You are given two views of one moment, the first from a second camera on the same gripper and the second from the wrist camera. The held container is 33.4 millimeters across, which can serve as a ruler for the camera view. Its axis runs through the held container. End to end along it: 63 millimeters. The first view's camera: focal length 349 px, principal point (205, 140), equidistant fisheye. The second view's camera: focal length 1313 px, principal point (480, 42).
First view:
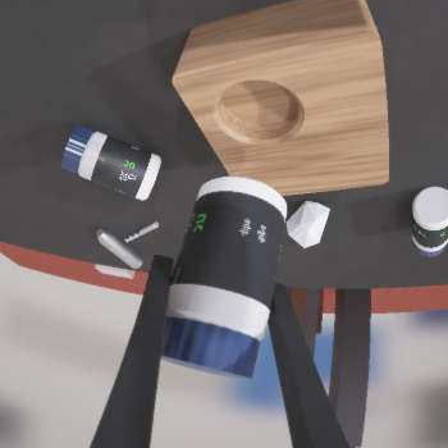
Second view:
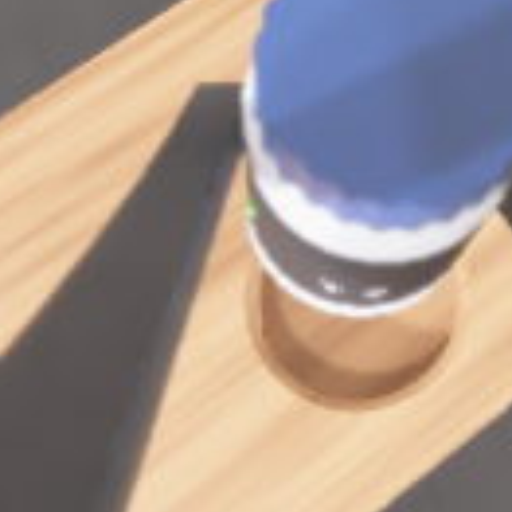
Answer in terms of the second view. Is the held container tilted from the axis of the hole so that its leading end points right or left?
left

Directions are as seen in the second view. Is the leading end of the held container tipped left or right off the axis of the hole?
left

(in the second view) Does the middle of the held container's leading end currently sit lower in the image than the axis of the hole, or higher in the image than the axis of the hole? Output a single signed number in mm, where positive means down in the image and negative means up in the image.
-6.5

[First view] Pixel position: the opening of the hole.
(258, 115)

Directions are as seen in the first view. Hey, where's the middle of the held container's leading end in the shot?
(243, 199)

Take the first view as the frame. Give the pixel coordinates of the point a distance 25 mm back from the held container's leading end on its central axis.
(228, 260)

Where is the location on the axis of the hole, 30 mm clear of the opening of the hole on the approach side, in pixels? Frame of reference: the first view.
(251, 172)

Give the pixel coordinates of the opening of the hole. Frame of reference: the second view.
(358, 294)

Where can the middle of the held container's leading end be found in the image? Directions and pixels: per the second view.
(359, 204)

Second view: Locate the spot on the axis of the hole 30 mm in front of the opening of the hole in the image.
(357, 259)

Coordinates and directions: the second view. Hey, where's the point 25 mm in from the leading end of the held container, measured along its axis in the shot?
(374, 158)

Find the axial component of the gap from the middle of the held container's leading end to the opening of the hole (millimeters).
38.3

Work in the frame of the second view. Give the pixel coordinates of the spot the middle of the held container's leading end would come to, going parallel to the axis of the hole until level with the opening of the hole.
(360, 257)

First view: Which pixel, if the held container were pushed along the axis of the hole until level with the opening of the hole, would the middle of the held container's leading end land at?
(253, 124)
